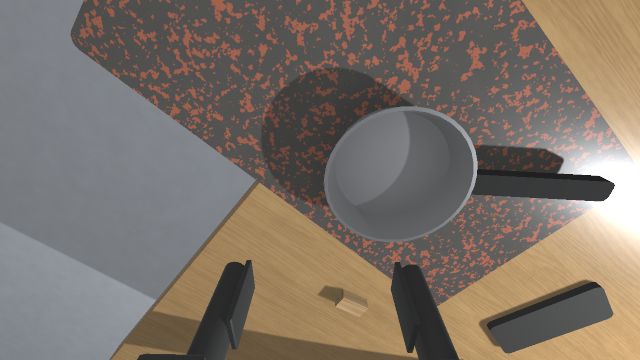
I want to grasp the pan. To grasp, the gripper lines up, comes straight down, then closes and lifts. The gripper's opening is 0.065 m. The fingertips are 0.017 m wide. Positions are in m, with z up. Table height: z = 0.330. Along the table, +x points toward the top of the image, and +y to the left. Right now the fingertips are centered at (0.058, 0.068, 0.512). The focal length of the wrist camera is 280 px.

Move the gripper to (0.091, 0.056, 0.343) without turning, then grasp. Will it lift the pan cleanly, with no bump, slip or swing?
No
